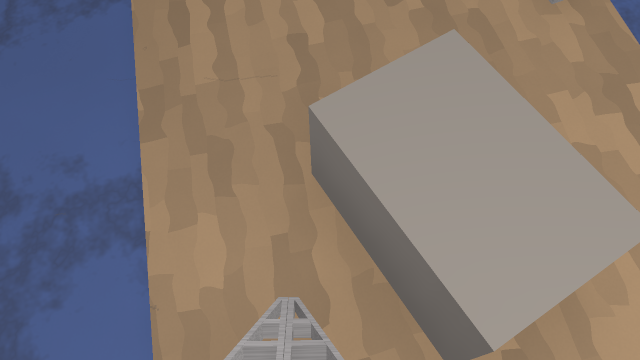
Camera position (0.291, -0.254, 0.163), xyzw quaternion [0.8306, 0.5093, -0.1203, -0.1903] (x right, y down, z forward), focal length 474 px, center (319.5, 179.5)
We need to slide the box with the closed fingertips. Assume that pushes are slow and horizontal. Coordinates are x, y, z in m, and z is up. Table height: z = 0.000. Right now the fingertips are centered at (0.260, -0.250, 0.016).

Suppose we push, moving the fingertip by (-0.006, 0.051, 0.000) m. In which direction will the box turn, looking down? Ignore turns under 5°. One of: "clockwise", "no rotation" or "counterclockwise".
no rotation
